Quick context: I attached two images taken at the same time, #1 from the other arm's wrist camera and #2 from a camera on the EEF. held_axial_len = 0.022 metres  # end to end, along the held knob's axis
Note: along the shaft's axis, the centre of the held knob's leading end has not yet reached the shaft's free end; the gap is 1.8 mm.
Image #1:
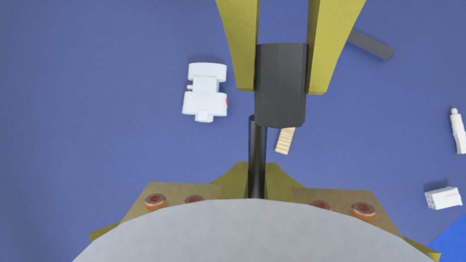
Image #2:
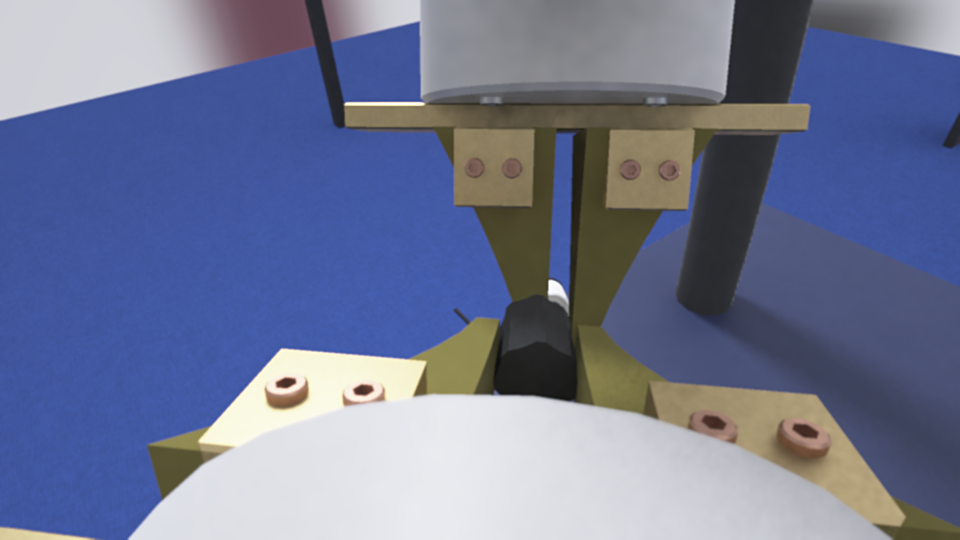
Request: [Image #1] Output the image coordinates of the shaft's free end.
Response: (258, 117)
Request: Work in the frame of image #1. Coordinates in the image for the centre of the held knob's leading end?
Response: (279, 122)
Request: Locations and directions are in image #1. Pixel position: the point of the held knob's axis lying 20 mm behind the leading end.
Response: (281, 53)
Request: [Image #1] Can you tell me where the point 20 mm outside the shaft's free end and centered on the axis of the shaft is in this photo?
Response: (259, 56)
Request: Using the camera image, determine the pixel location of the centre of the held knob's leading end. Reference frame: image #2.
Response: (534, 327)
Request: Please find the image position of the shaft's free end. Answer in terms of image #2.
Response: (563, 359)
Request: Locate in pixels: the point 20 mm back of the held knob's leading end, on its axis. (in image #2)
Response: (536, 374)
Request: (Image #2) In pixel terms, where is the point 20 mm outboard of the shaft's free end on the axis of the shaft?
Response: (569, 388)
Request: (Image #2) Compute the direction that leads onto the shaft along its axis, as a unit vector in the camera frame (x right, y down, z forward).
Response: [0.09, -0.10, 0.99]
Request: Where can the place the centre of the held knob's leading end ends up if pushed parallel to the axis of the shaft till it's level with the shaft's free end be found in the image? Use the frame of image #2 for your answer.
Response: (534, 325)
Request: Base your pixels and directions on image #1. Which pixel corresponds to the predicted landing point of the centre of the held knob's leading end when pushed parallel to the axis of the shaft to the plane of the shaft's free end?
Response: (278, 128)
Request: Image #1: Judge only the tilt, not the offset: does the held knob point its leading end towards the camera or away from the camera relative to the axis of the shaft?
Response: towards
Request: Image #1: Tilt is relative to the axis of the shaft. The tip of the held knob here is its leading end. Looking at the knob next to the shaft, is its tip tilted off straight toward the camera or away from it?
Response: Its tip is tilted off toward the camera.
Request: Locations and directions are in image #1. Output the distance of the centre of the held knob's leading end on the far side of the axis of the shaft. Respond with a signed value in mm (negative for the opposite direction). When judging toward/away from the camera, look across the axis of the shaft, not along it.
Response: -7.0
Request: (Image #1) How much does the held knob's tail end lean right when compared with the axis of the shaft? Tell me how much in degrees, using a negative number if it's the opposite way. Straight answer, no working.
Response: -1.7
